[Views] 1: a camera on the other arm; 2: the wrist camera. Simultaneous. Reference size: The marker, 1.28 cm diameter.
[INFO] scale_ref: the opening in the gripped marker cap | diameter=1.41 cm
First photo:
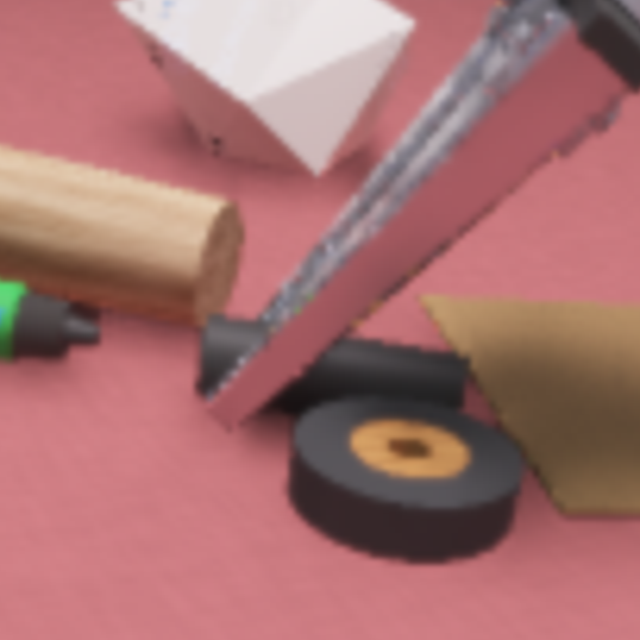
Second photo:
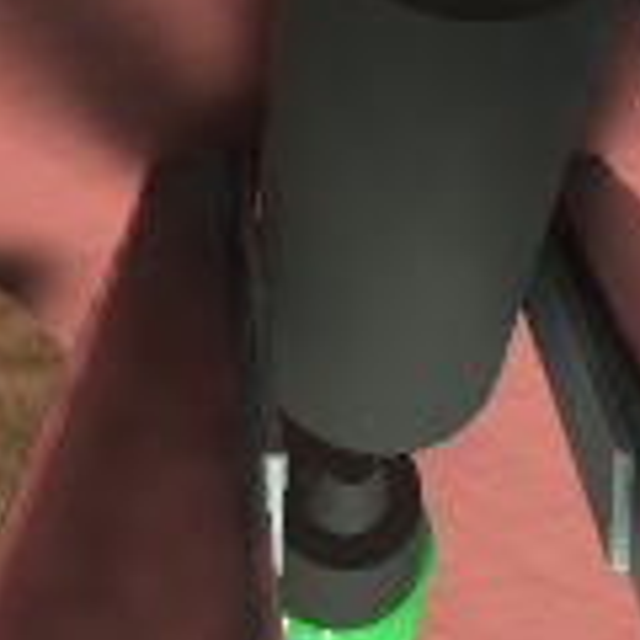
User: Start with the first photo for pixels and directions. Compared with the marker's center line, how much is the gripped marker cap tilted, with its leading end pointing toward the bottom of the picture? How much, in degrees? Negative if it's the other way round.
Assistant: -0.1
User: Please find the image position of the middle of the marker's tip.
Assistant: (98, 336)
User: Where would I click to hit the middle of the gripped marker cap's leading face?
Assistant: (204, 355)
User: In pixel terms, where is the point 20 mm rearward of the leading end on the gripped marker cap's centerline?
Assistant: (309, 372)
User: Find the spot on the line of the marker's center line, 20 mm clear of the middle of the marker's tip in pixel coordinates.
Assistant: (201, 353)
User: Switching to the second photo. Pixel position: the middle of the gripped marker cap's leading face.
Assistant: (375, 330)
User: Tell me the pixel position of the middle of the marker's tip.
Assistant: (349, 457)
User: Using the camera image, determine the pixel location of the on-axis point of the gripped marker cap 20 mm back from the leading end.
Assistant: (406, 177)
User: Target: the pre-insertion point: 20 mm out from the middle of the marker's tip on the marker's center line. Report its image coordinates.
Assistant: (372, 337)
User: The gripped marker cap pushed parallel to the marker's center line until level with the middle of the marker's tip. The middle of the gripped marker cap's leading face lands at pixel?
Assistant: (351, 454)
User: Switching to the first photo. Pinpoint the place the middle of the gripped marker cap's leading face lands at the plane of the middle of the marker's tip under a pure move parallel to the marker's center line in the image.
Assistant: (98, 338)
